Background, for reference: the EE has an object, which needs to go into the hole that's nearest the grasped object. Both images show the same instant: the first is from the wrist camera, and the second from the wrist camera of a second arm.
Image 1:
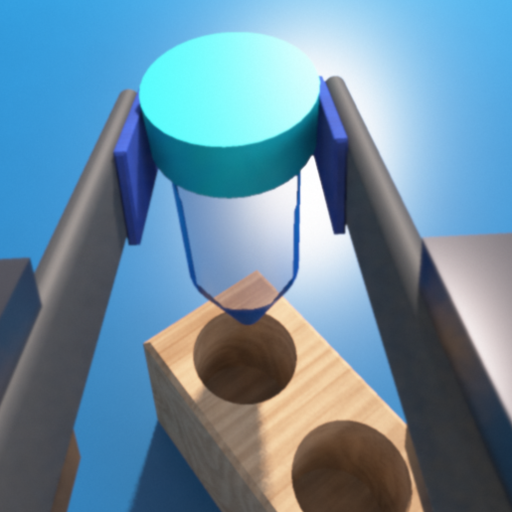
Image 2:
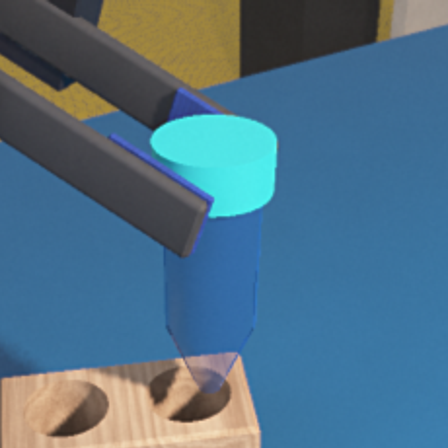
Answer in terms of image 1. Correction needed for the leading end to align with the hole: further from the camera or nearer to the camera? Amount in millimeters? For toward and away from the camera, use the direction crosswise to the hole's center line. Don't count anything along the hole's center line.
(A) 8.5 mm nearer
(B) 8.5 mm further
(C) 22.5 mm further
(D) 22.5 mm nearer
A

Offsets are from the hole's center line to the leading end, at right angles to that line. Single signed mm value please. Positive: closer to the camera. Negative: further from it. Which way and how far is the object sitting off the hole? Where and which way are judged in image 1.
-8.5

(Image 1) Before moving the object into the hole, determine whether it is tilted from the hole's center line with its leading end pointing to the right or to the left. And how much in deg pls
Right, 4 degrees

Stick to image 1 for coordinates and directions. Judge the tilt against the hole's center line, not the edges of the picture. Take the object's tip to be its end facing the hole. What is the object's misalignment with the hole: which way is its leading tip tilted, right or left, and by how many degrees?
Right, 4 degrees
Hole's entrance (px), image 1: [244, 354]
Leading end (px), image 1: [247, 314]
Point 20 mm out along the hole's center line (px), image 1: [246, 315]
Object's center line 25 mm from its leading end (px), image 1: [243, 260]
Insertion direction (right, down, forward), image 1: [0.01, 0.68, 0.73]
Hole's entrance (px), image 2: [188, 393]
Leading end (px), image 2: [209, 387]
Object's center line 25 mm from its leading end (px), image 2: [210, 319]
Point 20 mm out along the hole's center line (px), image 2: [185, 344]
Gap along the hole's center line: 6.5 mm
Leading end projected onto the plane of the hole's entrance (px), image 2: [209, 402]
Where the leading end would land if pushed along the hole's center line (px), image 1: [247, 326]

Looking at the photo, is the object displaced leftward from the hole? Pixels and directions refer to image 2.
No

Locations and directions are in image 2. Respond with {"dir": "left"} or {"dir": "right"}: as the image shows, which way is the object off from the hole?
{"dir": "right"}
